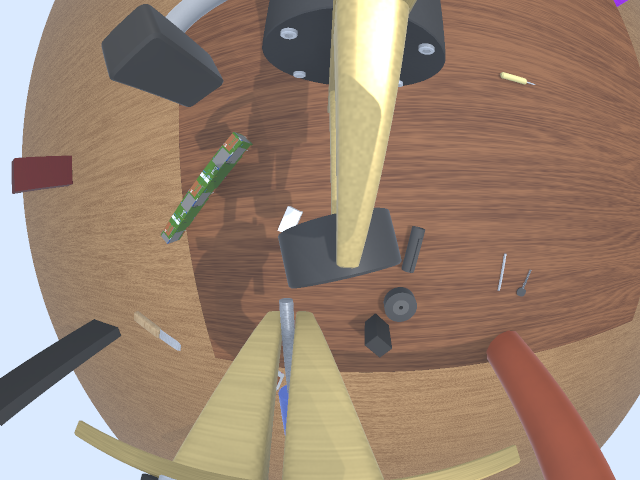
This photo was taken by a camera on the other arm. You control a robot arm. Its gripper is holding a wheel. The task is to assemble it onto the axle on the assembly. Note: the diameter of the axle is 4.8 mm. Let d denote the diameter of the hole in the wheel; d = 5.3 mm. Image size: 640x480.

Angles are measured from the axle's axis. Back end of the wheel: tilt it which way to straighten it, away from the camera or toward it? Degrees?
Toward the camera, 15°
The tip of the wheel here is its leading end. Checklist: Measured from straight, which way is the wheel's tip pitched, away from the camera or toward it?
The tip is pitched 15° toward the camera.
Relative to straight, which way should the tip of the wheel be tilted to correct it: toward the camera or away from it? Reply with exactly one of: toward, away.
away
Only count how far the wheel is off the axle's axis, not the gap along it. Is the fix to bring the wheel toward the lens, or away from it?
Toward the lens, 5.9 mm.
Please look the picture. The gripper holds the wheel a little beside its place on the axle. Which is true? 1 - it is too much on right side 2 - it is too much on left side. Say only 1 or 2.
1
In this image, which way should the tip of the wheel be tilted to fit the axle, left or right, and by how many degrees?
Left, 11 degrees
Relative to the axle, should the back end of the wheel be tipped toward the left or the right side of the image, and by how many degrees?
Toward the right side, 11 degrees
